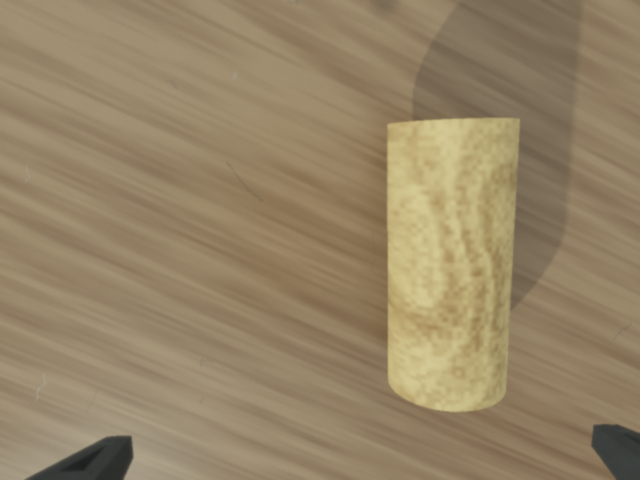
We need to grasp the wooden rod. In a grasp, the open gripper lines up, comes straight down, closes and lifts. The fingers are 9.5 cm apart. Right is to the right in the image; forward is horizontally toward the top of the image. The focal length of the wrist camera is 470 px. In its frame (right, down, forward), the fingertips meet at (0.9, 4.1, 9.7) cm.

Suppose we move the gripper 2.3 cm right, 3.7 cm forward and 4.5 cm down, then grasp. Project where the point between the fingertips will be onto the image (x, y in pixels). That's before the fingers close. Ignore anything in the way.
(429, 228)

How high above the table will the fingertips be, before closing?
1.9 cm

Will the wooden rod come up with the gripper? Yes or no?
Yes
